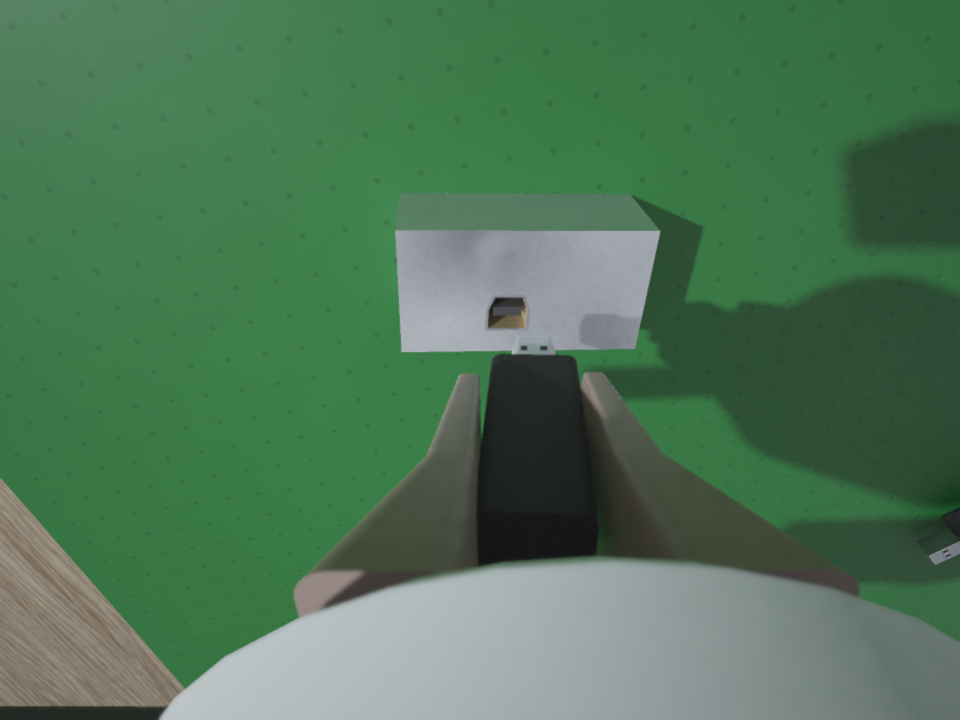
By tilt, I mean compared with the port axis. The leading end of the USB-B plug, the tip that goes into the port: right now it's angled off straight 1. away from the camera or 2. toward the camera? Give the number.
1
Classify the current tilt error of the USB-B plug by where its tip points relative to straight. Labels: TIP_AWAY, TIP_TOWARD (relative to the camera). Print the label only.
TIP_AWAY
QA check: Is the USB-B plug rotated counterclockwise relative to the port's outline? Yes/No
Yes
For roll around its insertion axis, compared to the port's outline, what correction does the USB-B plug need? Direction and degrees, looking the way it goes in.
Clockwise 3.1°
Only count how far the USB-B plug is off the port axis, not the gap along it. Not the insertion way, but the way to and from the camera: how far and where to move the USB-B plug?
3.1 mm farther from the camera
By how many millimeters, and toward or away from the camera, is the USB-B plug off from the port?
3.1 mm toward the camera.
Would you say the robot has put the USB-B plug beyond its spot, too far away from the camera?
No
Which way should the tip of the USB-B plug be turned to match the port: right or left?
Left
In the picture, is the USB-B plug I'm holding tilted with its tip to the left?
No
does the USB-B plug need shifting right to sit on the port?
no
